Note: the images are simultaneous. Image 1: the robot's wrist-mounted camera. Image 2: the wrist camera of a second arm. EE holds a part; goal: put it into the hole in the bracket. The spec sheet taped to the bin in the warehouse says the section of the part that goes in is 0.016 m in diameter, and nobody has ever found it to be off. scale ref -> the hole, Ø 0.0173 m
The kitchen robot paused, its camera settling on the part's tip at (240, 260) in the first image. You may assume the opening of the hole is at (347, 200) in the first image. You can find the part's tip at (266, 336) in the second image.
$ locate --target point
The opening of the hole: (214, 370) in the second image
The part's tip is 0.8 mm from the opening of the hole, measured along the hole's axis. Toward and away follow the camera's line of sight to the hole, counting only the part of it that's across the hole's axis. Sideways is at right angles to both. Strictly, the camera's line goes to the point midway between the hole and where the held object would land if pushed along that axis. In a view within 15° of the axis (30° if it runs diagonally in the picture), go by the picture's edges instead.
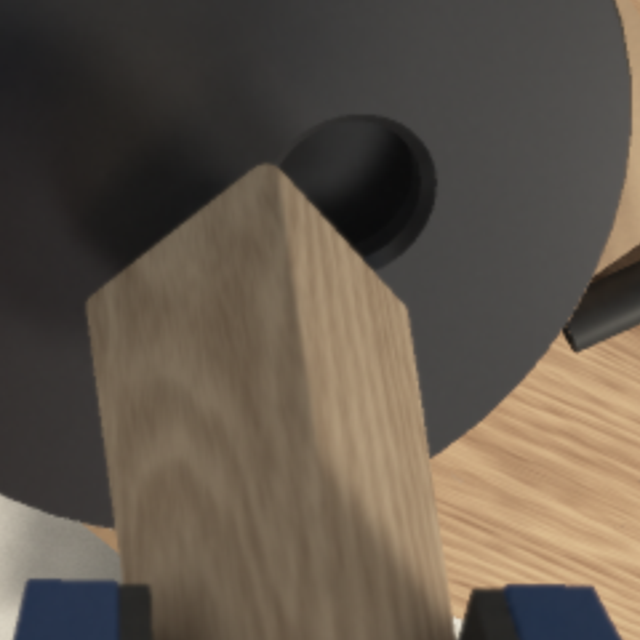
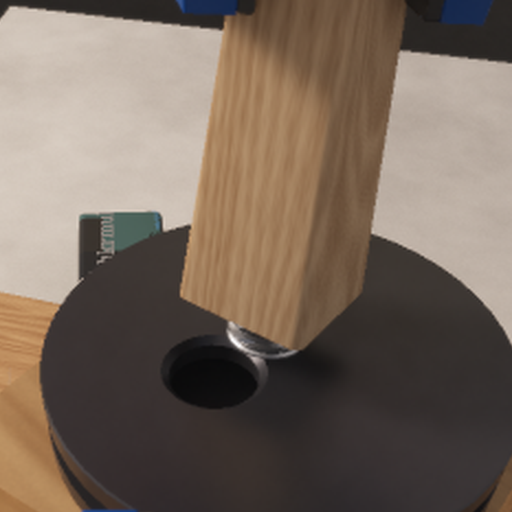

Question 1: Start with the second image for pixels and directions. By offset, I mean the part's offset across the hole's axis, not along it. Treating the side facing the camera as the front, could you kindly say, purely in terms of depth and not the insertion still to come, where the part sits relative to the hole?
Behind it
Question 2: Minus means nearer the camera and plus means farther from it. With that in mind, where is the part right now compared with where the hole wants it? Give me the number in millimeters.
+9.7 mm
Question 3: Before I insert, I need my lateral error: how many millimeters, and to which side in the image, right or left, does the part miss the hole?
9.5 mm, right
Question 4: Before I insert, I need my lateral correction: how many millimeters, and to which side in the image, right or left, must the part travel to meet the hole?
9.5 mm, left
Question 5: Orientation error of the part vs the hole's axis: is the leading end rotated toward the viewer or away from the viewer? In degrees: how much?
toward, 5°
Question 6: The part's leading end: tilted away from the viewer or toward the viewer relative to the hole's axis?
toward
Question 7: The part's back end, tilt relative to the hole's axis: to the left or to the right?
right
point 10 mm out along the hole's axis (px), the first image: (368, 242)
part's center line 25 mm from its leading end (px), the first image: (259, 394)
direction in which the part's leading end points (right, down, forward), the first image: [0.00, -0.67, 0.74]
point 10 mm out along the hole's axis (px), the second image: (215, 330)
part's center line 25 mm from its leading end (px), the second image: (284, 220)
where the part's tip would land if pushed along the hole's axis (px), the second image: (265, 339)
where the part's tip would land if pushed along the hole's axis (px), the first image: (239, 257)
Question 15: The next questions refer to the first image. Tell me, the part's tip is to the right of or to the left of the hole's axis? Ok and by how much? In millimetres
left, 13.5 mm
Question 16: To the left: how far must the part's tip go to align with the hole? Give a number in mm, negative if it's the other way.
-13.5
